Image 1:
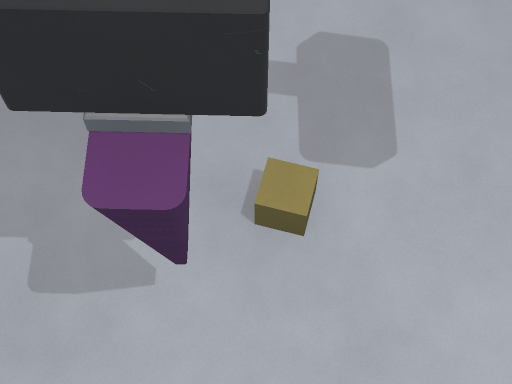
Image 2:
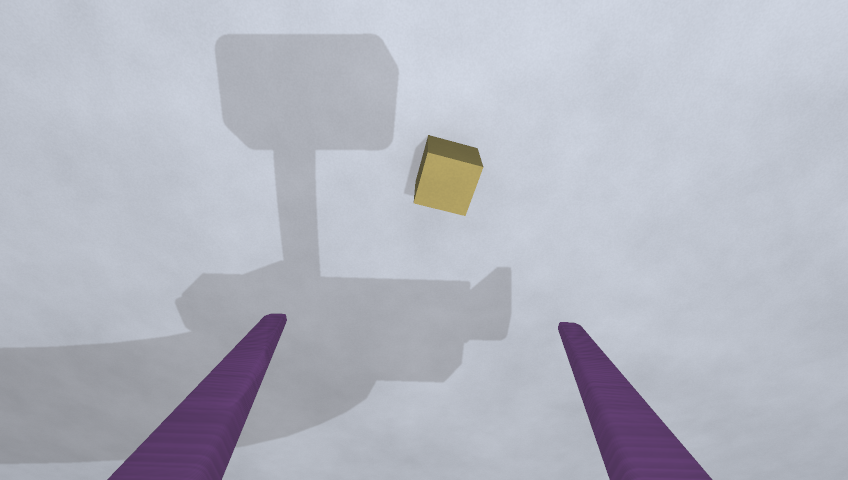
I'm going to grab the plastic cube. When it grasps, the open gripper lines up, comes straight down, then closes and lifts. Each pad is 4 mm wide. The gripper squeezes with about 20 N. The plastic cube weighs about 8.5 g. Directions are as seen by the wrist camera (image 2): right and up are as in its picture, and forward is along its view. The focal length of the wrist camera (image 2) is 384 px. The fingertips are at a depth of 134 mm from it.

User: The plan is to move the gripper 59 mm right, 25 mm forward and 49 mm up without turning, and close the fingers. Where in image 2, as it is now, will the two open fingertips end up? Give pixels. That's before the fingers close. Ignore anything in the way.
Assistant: (450, 186) and (679, 192)

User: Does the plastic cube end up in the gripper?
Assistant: No.

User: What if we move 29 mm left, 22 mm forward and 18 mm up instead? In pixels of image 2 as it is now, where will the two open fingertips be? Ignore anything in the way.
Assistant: (235, 263) and (469, 269)

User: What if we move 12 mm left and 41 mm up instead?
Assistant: (252, 200) and (524, 208)

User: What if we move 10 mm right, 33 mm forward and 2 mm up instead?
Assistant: (336, 297) and (553, 304)

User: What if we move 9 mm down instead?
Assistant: (287, 344) and (559, 352)
